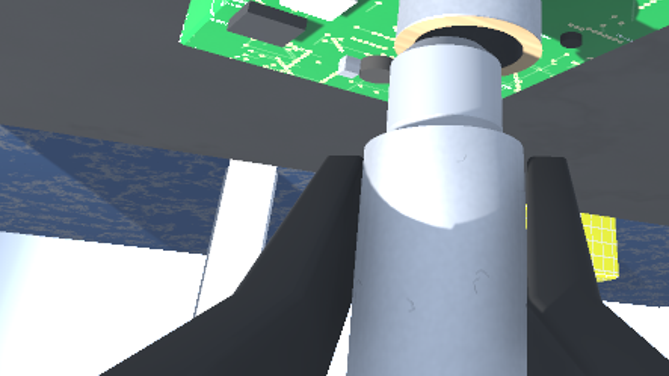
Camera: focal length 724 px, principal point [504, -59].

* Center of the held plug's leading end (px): [446, 52]
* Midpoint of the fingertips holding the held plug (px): [446, 207]
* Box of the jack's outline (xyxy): [413, 25, 523, 71]
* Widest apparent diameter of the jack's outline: 110 px
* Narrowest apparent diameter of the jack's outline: 47 px
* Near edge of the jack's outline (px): [470, 25]
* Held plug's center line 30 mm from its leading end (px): [441, 286]
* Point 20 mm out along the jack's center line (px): [461, 195]
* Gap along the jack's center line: 0.4 mm
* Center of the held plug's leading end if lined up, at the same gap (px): [468, 52]
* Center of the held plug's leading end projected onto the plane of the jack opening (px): [446, 50]
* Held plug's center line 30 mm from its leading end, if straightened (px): [431, 286]
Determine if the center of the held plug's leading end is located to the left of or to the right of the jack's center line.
Left
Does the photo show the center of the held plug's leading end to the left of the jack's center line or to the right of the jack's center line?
Left
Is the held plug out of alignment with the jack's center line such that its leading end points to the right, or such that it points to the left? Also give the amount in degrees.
Left, 2°
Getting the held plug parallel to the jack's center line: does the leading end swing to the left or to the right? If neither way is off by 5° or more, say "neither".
neither
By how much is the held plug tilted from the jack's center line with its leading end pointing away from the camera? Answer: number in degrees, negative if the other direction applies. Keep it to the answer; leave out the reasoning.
0
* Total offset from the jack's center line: 3.1 mm
